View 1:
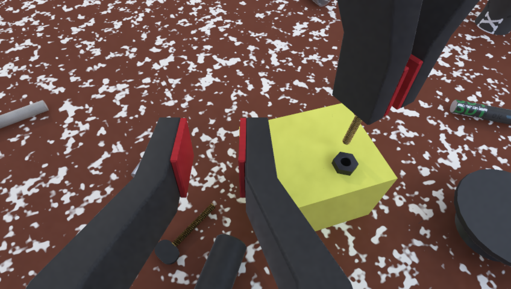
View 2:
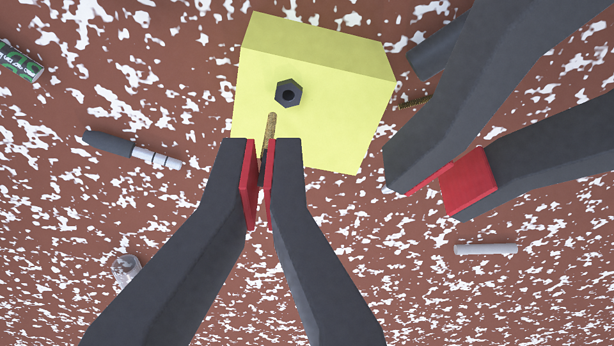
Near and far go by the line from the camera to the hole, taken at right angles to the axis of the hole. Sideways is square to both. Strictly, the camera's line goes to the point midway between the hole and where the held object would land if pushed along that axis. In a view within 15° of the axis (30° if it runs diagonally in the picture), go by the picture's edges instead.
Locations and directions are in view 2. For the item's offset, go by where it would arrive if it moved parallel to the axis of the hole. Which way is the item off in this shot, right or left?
It's off to the left.
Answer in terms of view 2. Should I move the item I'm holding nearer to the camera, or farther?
I should move it nearer.
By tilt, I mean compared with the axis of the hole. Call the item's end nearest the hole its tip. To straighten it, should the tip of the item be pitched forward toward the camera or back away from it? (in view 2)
The tip should be pitched forward toward the camera.
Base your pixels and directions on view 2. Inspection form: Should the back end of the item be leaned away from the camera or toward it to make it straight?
The back end should be leaned 2° away from the camera.
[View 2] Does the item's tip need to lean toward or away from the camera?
It needs to lean toward the camera.
